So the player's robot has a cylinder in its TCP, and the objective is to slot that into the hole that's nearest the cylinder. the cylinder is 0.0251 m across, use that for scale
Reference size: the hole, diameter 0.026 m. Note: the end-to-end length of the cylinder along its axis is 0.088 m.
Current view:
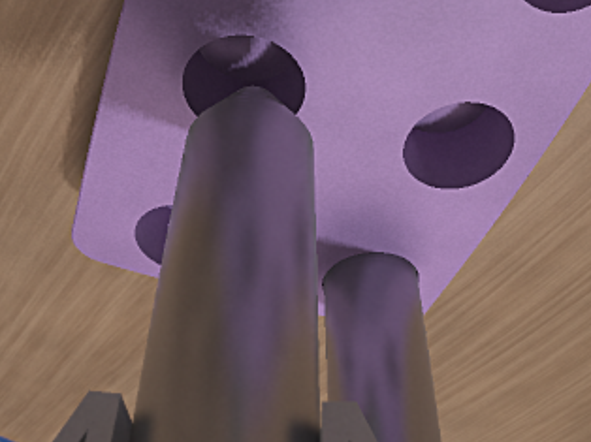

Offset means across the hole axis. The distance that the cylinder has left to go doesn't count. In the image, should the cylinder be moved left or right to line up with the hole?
Left
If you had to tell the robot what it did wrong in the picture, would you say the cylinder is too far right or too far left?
I'd say it's too far right.
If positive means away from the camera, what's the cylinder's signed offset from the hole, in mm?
+3.9 mm
